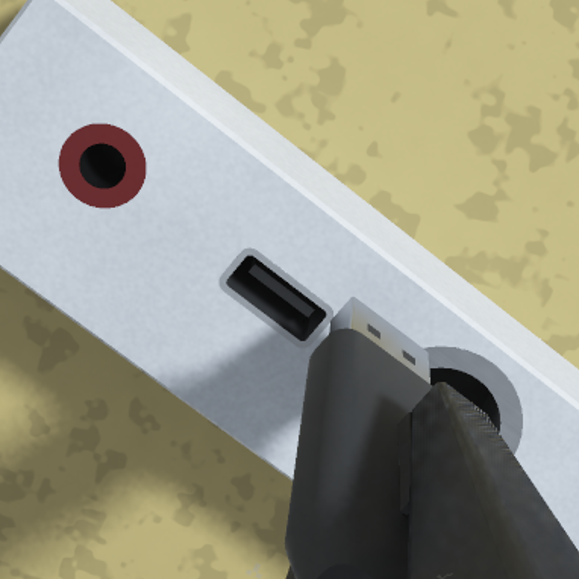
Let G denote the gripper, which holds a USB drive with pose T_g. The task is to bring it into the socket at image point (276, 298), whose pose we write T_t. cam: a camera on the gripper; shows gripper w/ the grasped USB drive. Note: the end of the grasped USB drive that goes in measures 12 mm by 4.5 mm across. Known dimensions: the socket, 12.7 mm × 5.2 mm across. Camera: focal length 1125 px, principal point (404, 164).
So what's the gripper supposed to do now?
Tilt the USB drive's rear end 3.4 degrees toward the camera, pivoting on its leading end. Move the USB drive 13 mm left. Then push it straight in.
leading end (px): (379, 336)
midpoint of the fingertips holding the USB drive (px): (393, 470)
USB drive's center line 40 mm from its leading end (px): (378, 538)
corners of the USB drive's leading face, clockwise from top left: (352, 294), (429, 351), (405, 377), (329, 321)
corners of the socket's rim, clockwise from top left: (249, 252), (328, 313), (303, 343), (224, 283)
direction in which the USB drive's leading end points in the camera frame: [-0.02, -0.30, 0.95]
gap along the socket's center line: 6 mm
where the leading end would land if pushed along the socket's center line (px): (380, 319)
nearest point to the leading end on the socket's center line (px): (271, 314)
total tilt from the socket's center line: 3.8 degrees
